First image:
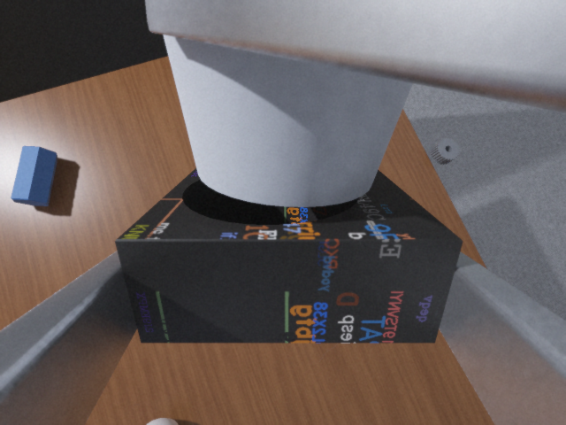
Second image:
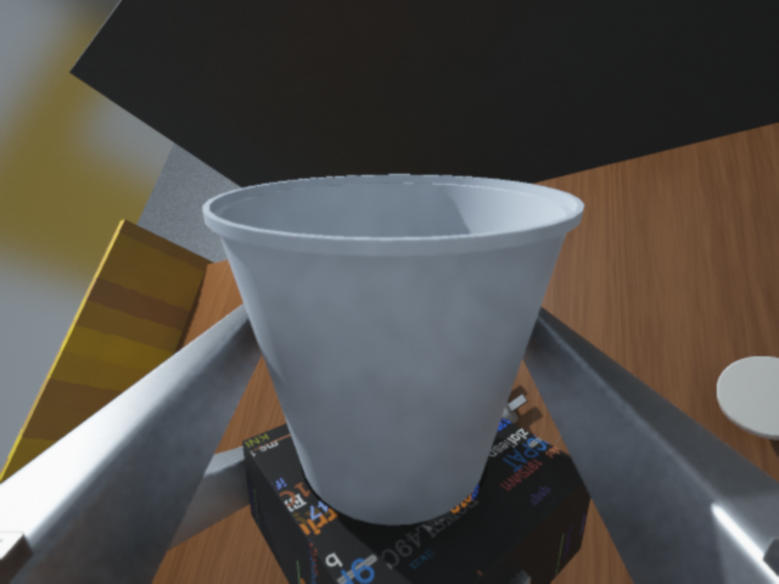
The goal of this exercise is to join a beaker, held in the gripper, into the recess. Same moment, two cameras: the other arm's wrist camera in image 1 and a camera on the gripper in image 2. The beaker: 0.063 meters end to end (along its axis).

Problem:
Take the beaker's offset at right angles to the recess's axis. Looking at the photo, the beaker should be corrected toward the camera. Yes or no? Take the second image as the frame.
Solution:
No
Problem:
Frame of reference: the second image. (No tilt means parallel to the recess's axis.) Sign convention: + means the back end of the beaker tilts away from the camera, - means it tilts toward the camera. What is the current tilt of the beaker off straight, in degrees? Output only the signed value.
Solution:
-5
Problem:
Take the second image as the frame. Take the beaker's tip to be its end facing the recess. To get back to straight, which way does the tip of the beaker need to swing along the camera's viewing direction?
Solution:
Toward the camera
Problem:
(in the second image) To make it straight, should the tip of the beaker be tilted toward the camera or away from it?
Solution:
The tip should be tilted 5° toward the camera.
